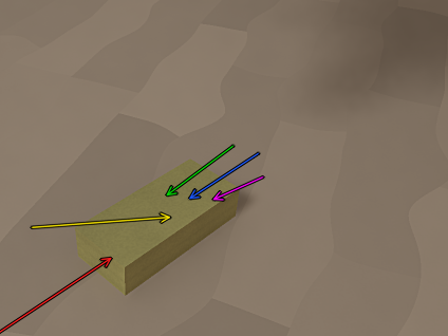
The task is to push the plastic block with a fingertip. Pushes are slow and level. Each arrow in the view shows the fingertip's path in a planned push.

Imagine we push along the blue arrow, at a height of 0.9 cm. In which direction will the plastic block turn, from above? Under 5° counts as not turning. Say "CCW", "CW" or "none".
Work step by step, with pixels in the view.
The push goes from (258, 153) to (190, 198).
In the view, it goes mostly left.
The center of mass is at (160, 221). Projected to the push's height, it's at (160, 216).
The push's line passes through the center of mass.
Pushing left, through the center of mass, slides it with almost no turn.
Answer: none
